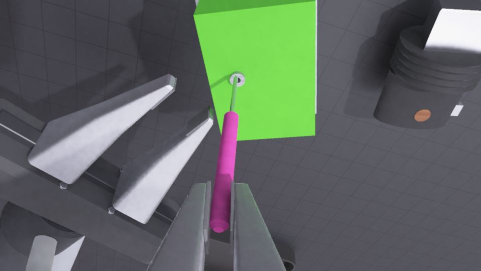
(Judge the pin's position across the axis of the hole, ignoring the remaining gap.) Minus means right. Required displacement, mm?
-1 mm
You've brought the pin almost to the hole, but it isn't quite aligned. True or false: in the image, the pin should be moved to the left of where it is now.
False
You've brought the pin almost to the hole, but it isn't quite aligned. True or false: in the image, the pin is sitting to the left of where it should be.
True
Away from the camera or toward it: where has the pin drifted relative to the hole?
Toward it
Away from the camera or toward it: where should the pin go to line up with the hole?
Away from it
